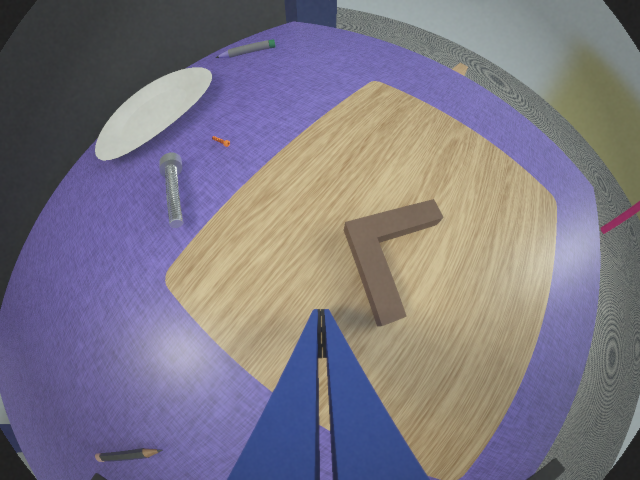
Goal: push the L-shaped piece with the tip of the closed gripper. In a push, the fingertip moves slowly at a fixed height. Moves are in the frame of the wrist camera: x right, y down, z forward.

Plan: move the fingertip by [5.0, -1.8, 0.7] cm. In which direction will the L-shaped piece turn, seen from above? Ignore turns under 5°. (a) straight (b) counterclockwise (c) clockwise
b

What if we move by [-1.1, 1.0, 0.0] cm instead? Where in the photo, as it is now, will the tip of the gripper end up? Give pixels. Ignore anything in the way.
[303, 335]
